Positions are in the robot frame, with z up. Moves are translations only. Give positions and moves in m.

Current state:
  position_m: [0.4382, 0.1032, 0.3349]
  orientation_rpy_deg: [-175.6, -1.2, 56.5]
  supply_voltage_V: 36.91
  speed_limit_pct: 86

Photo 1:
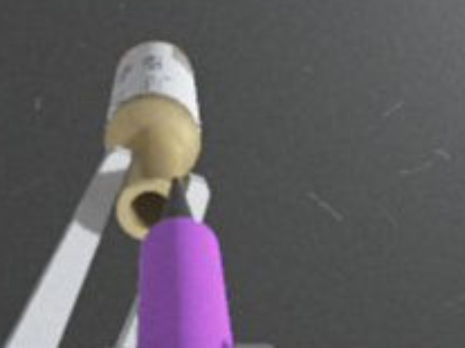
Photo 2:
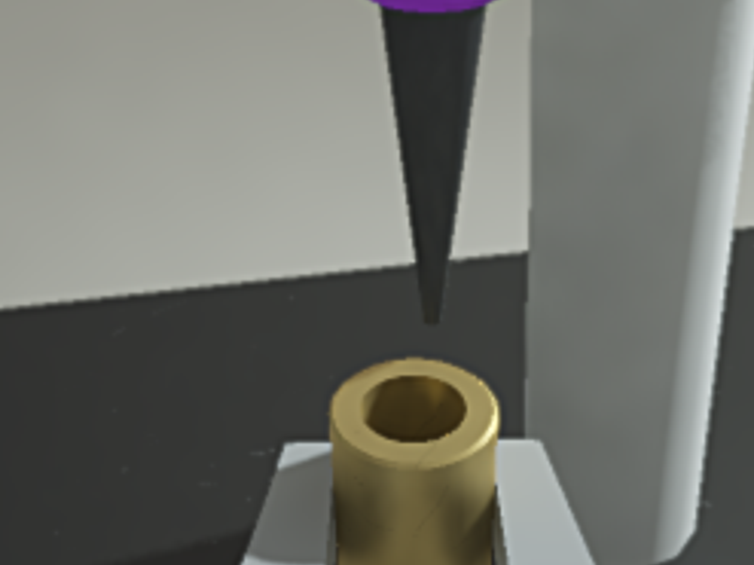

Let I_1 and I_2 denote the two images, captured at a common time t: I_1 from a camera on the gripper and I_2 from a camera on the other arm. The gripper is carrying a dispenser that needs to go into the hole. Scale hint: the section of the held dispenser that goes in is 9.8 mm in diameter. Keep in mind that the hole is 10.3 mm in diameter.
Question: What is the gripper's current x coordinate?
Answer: 0.4382
